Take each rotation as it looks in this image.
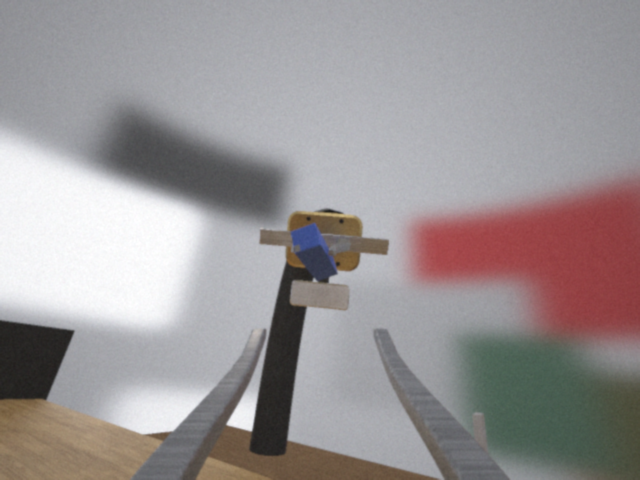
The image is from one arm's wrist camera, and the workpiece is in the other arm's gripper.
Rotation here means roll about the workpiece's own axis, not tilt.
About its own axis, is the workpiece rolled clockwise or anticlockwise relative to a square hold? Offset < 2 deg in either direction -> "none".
anticlockwise
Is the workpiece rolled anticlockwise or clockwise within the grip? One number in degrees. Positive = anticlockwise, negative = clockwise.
20
